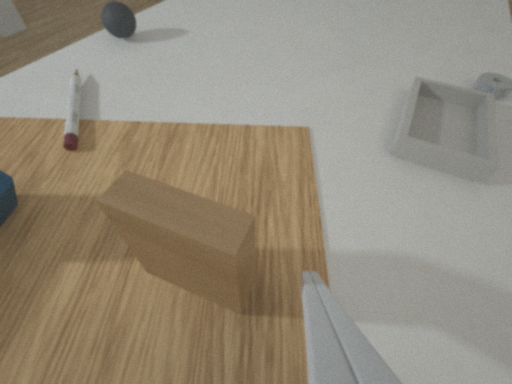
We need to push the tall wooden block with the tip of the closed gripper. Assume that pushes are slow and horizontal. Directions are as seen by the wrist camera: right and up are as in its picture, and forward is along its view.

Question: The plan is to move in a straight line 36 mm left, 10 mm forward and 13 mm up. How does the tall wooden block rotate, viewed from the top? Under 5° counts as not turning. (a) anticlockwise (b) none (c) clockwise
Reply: a
